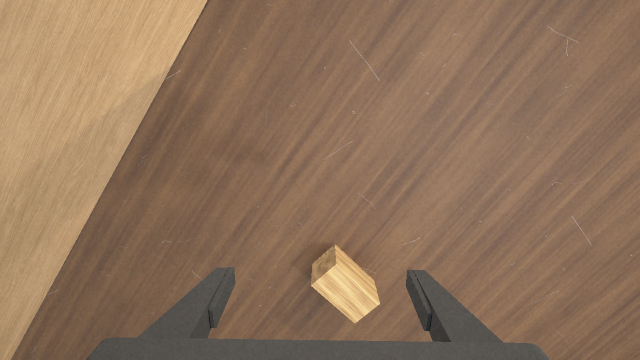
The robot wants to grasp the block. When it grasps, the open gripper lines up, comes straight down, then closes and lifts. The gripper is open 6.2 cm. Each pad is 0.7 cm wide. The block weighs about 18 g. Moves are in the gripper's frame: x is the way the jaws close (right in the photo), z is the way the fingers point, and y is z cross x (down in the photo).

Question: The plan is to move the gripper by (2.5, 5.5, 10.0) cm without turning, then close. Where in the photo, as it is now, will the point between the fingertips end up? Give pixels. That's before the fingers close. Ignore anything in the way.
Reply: (356, 262)

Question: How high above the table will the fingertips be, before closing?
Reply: 1.6 cm

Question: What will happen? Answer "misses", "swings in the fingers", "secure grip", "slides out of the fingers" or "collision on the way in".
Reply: slides out of the fingers

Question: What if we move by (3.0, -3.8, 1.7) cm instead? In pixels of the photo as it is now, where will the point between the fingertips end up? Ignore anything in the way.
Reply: (401, 164)

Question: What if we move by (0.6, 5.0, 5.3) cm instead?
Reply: (330, 299)

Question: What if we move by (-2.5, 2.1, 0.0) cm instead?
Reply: (253, 322)

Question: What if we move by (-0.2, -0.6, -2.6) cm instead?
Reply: (311, 309)

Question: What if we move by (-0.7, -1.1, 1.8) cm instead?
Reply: (303, 226)

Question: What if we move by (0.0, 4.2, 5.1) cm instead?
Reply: (320, 288)

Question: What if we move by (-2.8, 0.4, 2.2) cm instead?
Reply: (255, 255)

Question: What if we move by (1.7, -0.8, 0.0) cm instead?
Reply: (368, 256)
